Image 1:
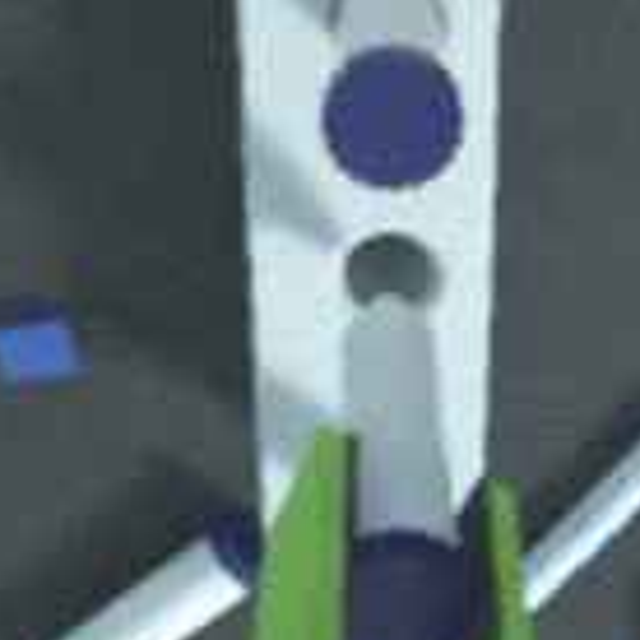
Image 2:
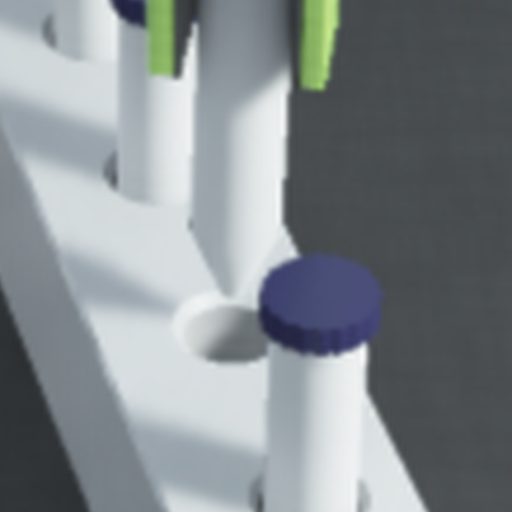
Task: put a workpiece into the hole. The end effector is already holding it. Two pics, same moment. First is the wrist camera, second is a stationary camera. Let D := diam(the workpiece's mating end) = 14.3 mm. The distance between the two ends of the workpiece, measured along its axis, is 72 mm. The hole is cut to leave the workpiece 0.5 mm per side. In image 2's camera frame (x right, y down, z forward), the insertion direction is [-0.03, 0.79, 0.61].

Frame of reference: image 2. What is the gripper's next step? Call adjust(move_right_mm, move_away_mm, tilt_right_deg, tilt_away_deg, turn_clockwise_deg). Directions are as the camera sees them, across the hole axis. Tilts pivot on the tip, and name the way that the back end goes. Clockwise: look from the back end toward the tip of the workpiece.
adjust(0.0, 0.5, -1, 0, 0)
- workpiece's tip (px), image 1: (387, 304)
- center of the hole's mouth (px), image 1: (388, 278)
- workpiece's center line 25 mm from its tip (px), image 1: (391, 392)
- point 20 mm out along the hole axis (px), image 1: (390, 343)
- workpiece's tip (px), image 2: (231, 291)
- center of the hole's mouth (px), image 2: (230, 327)
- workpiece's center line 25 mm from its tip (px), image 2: (237, 164)
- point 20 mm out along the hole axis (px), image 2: (234, 227)
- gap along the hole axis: 8 mm
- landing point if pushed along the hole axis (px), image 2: (230, 328)
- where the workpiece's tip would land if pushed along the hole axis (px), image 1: (387, 281)
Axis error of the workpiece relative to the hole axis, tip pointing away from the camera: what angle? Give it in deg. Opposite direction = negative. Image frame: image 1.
0
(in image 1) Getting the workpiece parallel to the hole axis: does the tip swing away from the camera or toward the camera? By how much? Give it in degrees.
0 degrees
